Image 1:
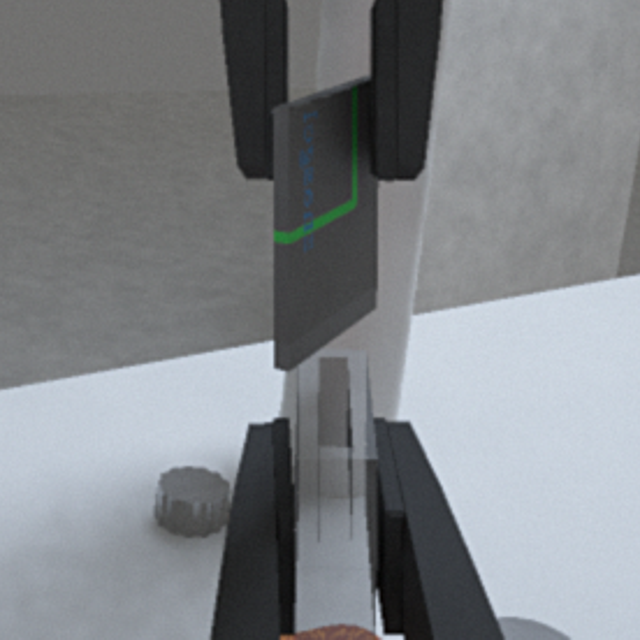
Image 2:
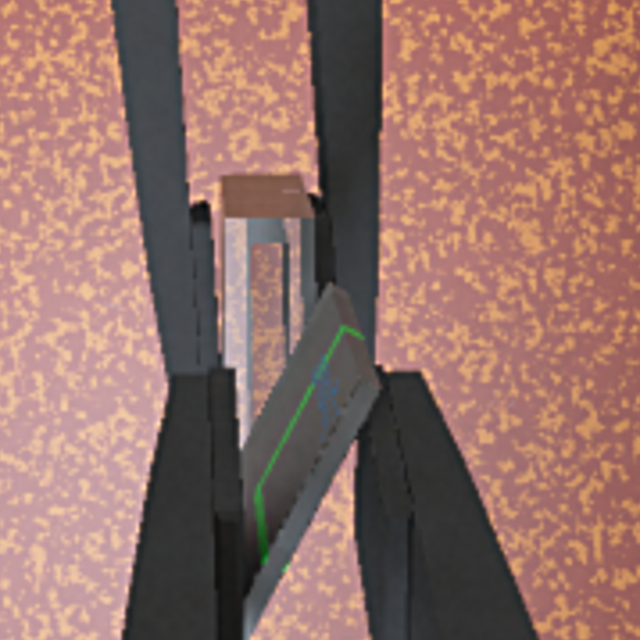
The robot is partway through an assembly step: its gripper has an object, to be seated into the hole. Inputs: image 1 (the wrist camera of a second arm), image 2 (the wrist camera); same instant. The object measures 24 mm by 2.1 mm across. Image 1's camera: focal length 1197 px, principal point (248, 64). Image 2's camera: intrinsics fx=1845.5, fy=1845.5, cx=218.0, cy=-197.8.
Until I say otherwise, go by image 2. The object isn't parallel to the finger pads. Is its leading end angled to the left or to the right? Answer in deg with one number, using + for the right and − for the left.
0
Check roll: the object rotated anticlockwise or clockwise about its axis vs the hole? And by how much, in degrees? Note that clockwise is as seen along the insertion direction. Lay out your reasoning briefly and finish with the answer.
Across its leading end, its midline runs from (273, 387) to (291, 396)
Matched to the hole, that would run from (271, 392) to (292, 391)
So it's rolled about 28° clockwise
=> 28° clockwise
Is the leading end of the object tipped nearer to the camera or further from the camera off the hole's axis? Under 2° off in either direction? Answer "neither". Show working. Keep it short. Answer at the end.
If it were straight, the object would be seen about 18° from end-on
It's seen about 18° from end-on
Its rear end leans 18 - 18 = 0°
=> neither
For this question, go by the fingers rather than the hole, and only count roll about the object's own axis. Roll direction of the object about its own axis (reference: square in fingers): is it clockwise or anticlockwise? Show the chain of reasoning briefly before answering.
Across its leading end, its midline runs from (273, 387) to (291, 396)
Square in the fingers, that would run from (271, 392) to (292, 391)
So it's rolled about 28° clockwise
=> clockwise
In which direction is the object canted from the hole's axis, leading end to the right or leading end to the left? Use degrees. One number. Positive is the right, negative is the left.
0
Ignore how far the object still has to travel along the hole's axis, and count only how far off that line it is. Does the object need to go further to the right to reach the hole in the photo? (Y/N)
N
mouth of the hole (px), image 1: (334, 398)
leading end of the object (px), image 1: (328, 337)
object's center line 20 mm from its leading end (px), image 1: (329, 185)
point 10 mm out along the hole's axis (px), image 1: (334, 324)
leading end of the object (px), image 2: (282, 391)
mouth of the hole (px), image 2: (270, 367)
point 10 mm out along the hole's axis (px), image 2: (275, 397)
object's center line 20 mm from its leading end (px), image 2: (294, 461)
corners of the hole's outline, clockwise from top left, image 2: (250, 244), (289, 243), (291, 490), (252, 491)
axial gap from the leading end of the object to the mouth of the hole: 8.2 mm
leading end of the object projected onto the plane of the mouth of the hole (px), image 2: (277, 367)
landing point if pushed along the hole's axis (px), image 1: (328, 398)
